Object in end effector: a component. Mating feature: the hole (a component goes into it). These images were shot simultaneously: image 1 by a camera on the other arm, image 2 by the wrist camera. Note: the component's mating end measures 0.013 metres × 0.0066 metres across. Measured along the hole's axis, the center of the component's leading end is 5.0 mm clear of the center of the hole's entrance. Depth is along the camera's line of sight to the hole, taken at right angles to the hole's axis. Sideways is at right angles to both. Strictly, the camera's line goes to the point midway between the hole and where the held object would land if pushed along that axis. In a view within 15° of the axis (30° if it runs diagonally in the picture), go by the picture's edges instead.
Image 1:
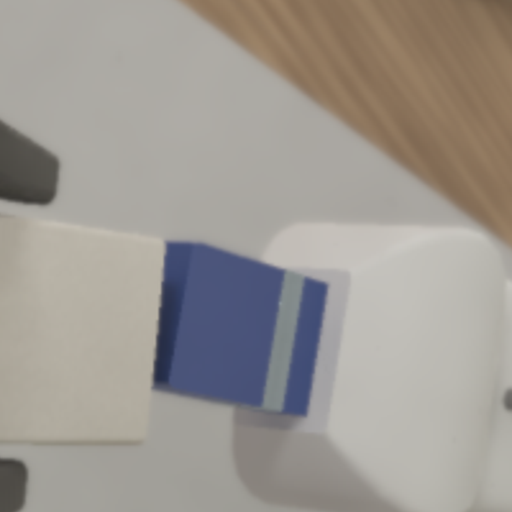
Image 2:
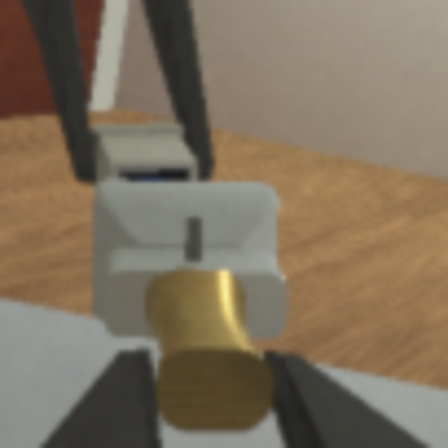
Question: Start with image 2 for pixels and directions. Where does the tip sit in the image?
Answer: [171, 196]
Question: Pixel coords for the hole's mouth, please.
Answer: [153, 189]
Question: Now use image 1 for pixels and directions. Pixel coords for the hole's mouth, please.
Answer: [109, 337]
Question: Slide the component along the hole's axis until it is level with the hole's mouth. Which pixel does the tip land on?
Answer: [113, 307]
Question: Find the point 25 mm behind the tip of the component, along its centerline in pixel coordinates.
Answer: [328, 357]
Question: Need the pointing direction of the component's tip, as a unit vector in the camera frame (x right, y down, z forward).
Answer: [-0.46, -0.21, -0.86]
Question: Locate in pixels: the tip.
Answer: [153, 311]
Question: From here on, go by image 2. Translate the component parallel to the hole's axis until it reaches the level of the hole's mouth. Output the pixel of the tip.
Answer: [167, 188]
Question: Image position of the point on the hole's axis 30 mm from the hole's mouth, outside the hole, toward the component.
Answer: [181, 244]
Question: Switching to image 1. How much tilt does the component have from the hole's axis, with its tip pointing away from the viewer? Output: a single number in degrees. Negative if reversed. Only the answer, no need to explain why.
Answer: 2
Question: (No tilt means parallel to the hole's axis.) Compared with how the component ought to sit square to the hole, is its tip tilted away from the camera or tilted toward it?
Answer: Away from the camera
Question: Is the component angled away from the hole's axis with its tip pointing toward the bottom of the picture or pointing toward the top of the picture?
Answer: up
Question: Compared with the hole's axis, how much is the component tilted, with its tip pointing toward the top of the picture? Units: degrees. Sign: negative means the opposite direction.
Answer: 7
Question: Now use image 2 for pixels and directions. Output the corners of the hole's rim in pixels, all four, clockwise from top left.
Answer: [120, 173], [187, 171], [186, 205], [119, 207]
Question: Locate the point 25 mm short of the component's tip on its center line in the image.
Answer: [180, 237]
